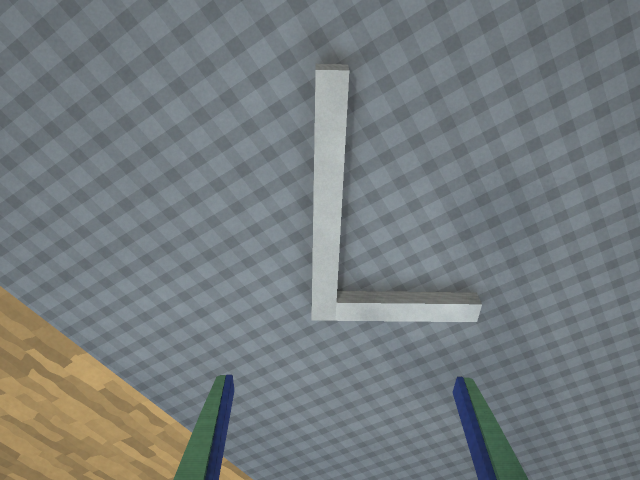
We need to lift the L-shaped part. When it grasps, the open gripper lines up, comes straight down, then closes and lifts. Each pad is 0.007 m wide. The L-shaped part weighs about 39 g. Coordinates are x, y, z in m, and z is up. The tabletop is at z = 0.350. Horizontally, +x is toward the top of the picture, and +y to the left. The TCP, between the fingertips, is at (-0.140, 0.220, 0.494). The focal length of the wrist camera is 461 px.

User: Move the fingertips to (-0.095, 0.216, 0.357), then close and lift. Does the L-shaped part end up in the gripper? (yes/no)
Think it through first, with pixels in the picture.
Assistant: Open fingertips: (276, 82) and (407, 85)
Their height above the table: 0.007 m
Way in: clear.
The fingers overlap it by 0.005 m from their tips.
Width at the pads: 0.015 m
Once gripped, the pads press on it head-on.
Weight: about 39 g
Center of mass: (359, 250), 0.099 m horizontally from the middle of where it's gripped
The pads can hold that.
Answer: yes

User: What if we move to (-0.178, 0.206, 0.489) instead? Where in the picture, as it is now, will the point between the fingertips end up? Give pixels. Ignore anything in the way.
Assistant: (383, 447)

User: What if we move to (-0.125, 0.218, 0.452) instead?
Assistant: (347, 253)

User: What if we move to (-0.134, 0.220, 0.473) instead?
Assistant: (341, 316)
